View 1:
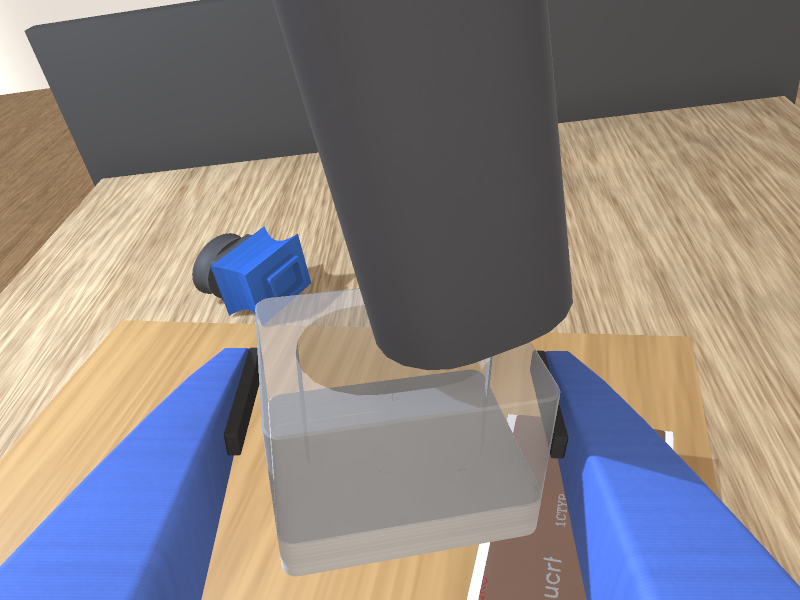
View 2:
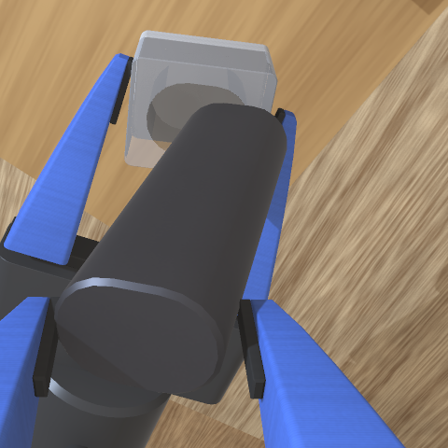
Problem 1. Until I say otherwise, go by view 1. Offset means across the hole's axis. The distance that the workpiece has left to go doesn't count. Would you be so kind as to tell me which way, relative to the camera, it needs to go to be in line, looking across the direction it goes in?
Toward the camera
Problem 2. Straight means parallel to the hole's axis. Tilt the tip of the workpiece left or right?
Left
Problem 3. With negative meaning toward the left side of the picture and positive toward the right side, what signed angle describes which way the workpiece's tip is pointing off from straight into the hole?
+12°
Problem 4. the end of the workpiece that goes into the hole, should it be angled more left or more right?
left
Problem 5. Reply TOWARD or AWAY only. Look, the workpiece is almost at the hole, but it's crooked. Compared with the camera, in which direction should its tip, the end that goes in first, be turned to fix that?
TOWARD
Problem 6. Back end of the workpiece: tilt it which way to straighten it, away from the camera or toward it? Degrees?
Away from the camera, 2°
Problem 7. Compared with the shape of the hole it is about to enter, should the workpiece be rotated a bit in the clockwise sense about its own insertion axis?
Yes
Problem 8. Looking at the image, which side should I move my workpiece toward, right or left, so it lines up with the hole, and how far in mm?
Left, 13.6 mm
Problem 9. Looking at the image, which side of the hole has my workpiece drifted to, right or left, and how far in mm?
Right, 13.6 mm
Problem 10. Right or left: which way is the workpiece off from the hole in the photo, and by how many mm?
Right, 13.6 mm
